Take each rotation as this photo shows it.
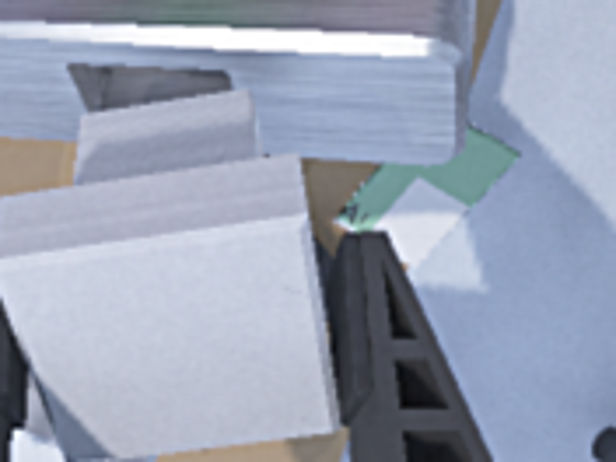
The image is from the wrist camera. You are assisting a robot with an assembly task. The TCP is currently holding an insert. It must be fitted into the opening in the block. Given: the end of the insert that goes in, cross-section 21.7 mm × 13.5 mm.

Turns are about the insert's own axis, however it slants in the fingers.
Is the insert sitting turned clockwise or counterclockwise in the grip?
Counterclockwise

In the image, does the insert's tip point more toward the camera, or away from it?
Away

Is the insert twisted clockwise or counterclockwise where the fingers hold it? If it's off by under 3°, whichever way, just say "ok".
Counterclockwise
